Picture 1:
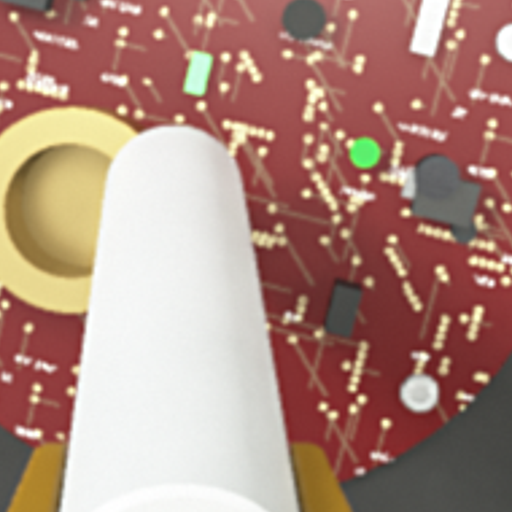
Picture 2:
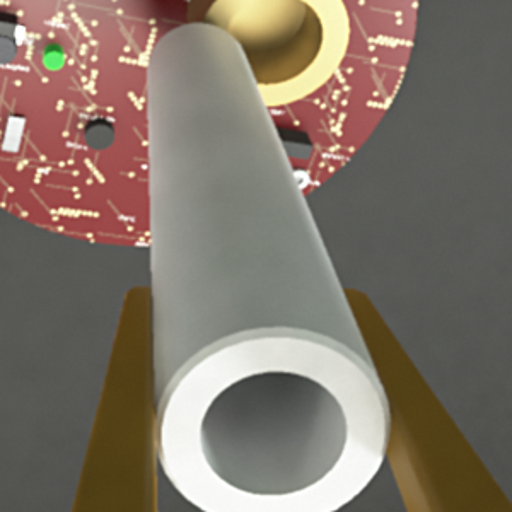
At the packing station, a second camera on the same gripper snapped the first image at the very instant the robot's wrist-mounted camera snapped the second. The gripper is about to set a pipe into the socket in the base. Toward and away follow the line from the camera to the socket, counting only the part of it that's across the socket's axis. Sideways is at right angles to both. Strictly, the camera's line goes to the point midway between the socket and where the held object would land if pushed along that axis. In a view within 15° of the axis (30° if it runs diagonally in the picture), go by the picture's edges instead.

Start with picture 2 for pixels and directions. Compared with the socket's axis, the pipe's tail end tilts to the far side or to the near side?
near side
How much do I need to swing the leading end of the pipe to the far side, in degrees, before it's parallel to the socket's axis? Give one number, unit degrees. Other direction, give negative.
-14
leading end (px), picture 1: (174, 191)
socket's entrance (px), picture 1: (70, 211)
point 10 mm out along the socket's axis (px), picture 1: (59, 217)
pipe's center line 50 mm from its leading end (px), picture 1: (176, 307)
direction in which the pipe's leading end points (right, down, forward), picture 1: [0.00, -0.31, 0.95]
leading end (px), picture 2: (197, 72)
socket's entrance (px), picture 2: (273, 41)
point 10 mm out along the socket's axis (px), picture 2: (284, 62)
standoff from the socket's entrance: 5.8 mm
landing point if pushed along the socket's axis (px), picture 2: (193, 59)
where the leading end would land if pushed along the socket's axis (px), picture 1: (177, 188)
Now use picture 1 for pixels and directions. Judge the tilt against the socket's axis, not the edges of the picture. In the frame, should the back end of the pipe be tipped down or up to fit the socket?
up
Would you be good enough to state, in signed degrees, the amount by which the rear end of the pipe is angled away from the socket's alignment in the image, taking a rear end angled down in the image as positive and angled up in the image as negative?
+13°
